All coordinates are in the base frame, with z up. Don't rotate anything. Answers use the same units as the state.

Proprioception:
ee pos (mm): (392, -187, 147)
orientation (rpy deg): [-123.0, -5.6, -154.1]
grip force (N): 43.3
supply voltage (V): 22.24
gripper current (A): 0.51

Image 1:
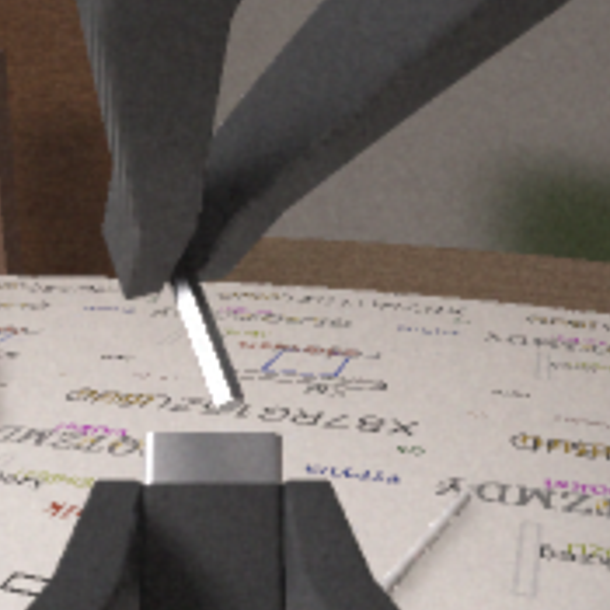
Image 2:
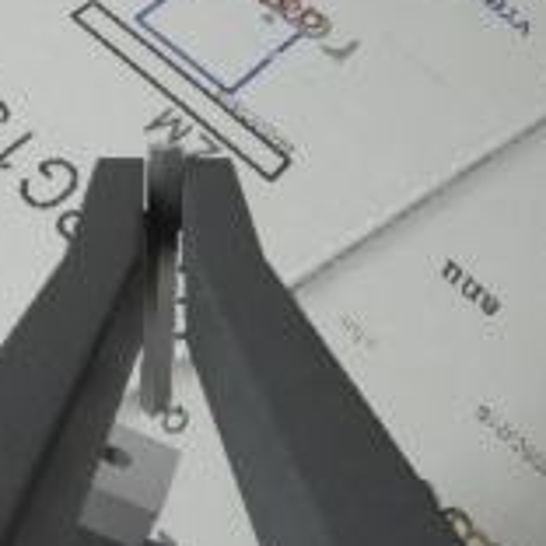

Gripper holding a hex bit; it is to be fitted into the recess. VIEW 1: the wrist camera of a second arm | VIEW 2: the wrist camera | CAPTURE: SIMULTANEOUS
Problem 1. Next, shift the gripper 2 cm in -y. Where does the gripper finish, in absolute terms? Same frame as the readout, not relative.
(392, -207, 147)
